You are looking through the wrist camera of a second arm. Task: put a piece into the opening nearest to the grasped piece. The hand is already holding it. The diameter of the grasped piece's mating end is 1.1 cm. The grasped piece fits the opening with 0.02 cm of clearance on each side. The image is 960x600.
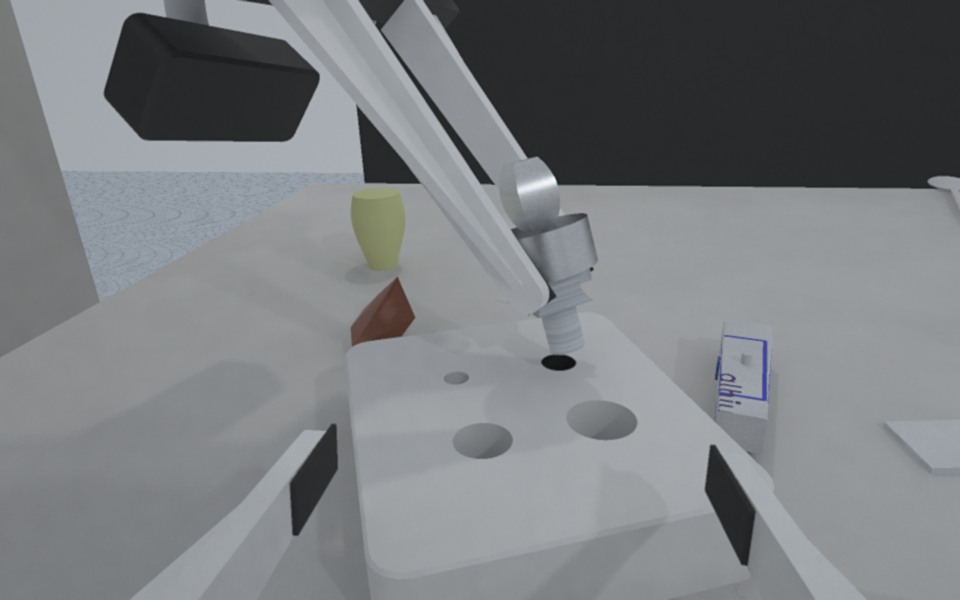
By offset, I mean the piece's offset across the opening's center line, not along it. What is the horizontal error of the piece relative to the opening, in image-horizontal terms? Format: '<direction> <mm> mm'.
right 2.7 mm
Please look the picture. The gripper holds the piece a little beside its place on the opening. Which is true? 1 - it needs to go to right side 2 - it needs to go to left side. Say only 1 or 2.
2
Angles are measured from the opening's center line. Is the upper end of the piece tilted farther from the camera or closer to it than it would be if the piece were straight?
farther
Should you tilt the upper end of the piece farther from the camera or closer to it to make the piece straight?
closer
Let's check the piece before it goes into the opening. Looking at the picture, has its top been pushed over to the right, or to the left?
Left
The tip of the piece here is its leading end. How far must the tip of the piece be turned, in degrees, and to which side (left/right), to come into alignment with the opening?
15 degrees, left
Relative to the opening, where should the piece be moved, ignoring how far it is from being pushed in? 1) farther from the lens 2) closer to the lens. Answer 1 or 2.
1
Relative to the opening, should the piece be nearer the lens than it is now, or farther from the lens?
Farther
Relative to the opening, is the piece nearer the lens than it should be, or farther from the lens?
Nearer
